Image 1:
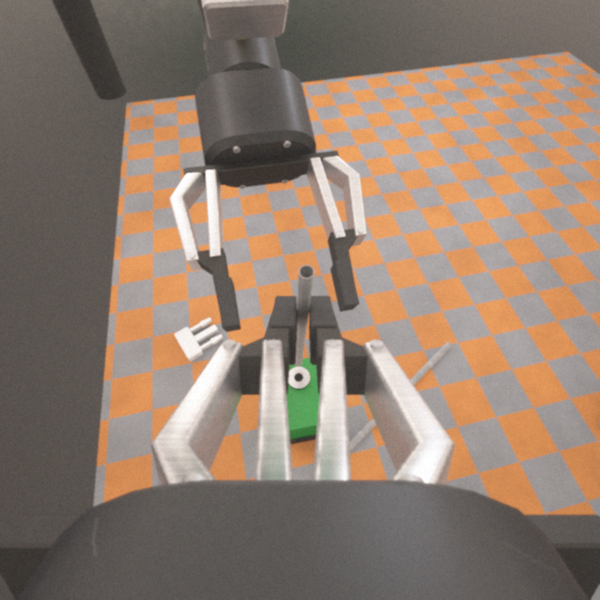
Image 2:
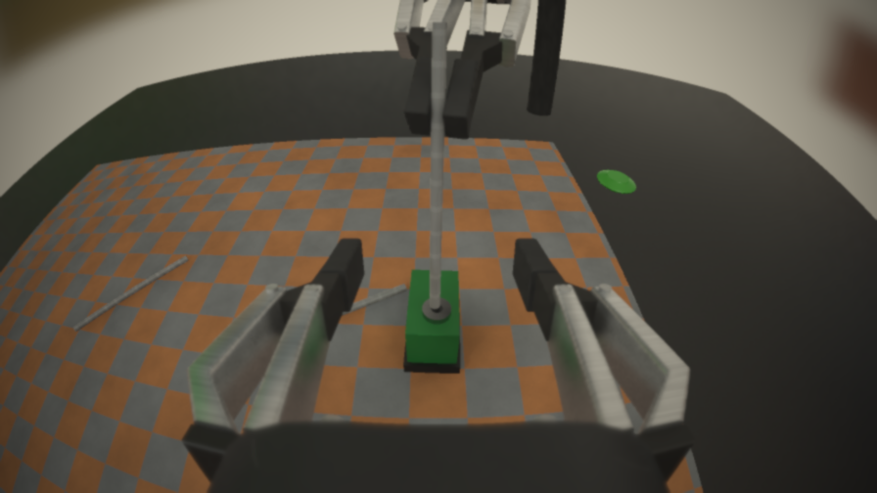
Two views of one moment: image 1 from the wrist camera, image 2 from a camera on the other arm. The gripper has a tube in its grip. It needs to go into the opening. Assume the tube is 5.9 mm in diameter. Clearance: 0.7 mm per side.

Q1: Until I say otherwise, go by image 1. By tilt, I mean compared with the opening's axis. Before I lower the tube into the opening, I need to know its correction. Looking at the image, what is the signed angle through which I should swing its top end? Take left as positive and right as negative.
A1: 2°

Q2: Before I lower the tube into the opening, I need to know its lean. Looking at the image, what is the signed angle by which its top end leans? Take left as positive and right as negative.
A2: -2°

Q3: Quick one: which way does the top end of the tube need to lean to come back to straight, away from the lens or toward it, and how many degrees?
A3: Away from the lens, 9°

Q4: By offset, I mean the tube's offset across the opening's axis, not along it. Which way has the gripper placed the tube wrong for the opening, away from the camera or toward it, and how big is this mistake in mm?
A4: Away from the camera, 7.5 mm.
